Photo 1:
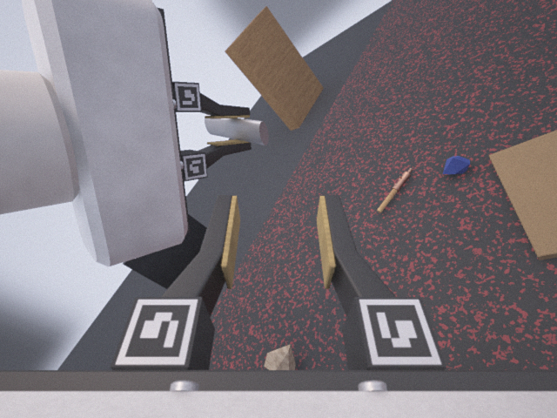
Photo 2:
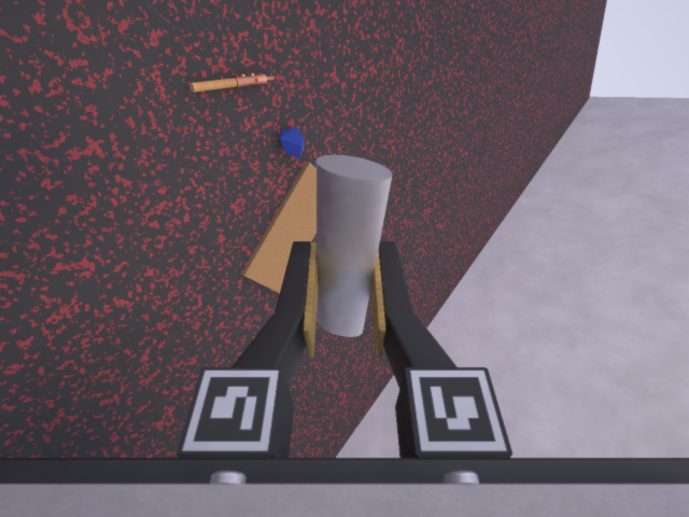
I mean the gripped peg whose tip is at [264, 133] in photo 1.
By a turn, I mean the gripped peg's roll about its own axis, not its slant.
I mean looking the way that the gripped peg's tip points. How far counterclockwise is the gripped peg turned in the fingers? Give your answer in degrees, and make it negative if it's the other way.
-16

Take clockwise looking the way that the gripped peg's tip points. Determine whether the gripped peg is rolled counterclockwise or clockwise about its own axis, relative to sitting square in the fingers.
Clockwise
